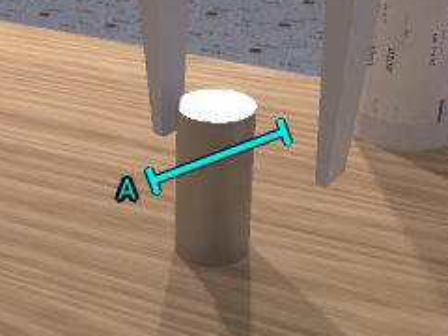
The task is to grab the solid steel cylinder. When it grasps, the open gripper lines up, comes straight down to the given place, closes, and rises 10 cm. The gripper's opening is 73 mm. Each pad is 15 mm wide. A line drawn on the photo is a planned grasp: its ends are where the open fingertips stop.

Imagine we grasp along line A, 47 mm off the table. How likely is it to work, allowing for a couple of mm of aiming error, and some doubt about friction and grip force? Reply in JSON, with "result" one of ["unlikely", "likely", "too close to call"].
{"result": "likely"}
